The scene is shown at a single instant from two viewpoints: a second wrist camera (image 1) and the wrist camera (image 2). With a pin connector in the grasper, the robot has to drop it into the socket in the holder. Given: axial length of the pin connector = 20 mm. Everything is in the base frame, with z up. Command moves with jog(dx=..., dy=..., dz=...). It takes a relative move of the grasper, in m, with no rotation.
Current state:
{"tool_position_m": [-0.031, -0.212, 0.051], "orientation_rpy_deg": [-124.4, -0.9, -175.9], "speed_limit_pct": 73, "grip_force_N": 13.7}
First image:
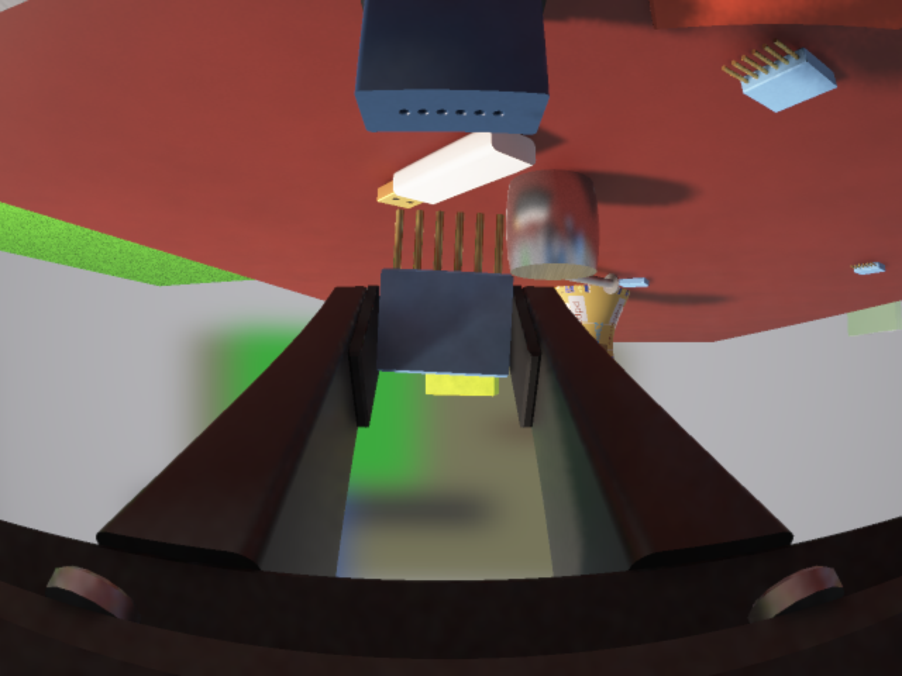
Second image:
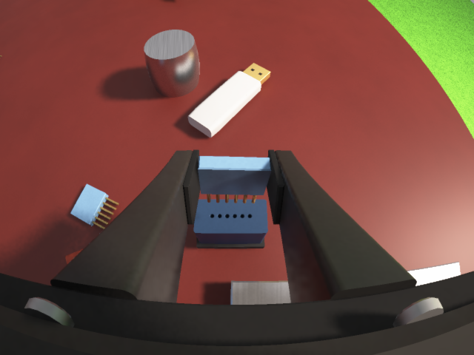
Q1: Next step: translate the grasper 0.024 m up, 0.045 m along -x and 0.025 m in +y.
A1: jog(dx=-0.045, dy=0.025, dz=0.024)

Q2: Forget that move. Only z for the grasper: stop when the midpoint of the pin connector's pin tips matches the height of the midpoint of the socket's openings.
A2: jog(dx=0.000, dy=0.000, dz=-0.015)
